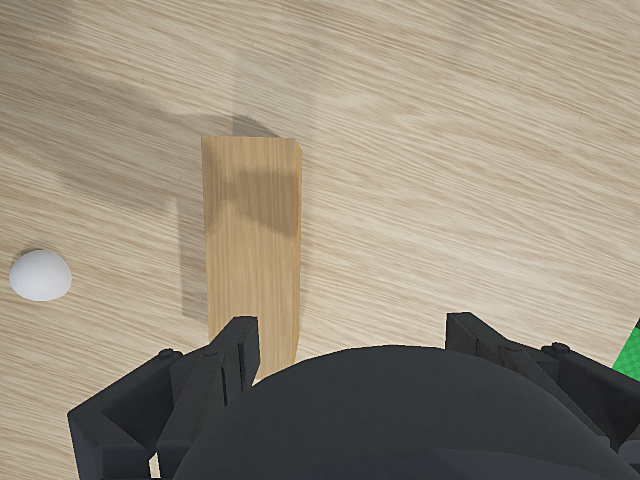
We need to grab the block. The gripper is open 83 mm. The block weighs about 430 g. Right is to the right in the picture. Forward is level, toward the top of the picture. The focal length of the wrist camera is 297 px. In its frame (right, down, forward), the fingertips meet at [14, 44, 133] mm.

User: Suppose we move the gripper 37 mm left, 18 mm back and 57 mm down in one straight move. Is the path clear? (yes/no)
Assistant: yes
